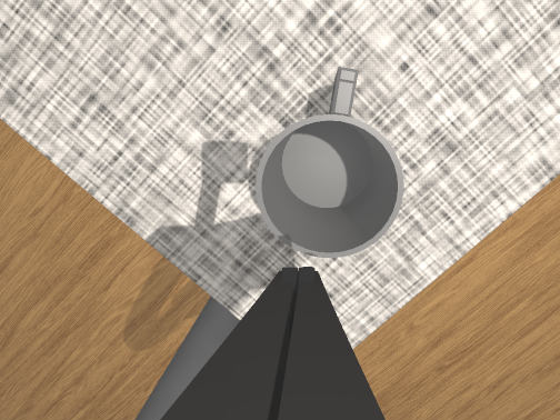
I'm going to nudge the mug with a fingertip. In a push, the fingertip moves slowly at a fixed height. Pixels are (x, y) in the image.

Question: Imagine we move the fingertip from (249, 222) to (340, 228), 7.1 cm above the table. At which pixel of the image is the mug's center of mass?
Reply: (329, 164)

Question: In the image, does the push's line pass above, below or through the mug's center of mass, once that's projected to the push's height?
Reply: Below it

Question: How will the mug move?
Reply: It slides, and turns counterclockwise by about 40° (seen from above).
